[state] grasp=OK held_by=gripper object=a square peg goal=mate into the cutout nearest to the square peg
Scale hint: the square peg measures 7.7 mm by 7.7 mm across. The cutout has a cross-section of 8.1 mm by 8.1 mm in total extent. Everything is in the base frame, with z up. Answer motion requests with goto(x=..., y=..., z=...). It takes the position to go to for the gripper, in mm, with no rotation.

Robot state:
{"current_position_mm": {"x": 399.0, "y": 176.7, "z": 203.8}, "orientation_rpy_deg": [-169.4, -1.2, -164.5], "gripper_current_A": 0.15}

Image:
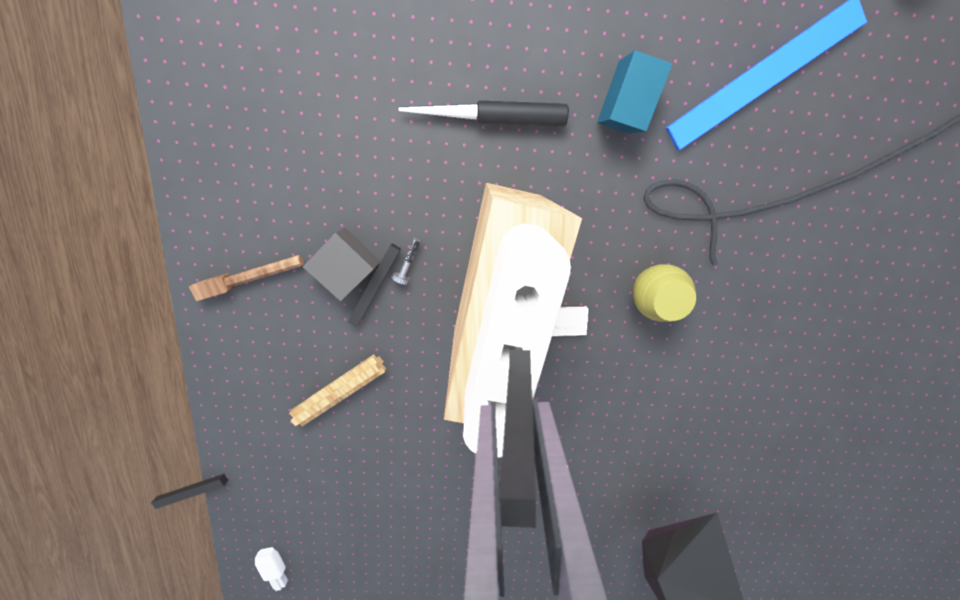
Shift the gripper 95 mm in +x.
goto(x=494.0, y=176.7, z=203.8)
